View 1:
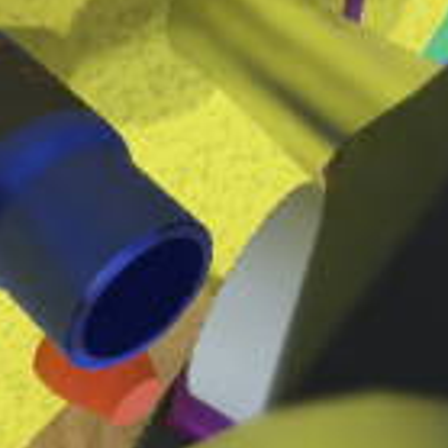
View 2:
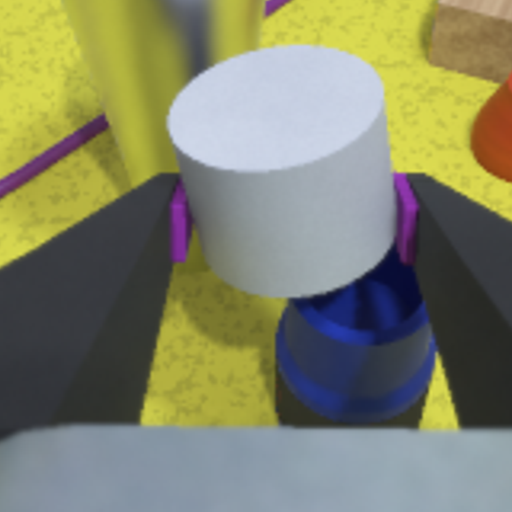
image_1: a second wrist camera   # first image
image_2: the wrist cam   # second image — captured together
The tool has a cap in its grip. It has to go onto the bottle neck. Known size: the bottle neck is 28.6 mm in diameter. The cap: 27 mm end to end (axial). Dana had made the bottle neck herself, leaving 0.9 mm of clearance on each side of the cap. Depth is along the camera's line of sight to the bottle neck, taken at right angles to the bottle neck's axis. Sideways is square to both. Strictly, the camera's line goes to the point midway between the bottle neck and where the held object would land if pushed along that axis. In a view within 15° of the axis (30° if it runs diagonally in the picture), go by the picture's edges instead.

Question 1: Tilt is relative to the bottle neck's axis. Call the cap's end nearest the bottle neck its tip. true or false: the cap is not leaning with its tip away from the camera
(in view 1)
true
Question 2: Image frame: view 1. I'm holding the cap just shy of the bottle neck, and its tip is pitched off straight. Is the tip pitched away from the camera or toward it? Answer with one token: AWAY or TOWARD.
TOWARD
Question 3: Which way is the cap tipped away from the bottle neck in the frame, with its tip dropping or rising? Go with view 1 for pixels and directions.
dropping
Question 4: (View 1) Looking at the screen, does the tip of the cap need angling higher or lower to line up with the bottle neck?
Higher
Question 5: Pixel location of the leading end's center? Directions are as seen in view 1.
(255, 288)
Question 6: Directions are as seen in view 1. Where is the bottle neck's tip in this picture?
(145, 299)
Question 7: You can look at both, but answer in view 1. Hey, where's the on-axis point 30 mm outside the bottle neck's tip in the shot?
(284, 436)
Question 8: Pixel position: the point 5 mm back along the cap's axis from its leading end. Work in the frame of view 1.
(285, 305)
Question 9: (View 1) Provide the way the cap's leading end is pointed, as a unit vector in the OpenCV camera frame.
[-0.84, -0.47, 0.28]
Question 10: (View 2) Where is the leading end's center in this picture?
(298, 226)
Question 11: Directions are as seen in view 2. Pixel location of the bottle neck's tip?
(363, 275)
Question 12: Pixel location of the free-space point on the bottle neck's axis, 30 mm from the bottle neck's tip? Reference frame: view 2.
(376, 171)
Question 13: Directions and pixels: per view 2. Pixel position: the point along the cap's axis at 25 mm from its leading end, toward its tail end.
(275, 111)
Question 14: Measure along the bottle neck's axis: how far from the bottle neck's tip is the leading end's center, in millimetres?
13.1 mm
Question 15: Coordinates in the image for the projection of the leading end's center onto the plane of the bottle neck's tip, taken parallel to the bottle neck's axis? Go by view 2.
(296, 268)
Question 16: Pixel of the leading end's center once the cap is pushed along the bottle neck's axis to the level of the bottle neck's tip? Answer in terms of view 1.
(195, 234)
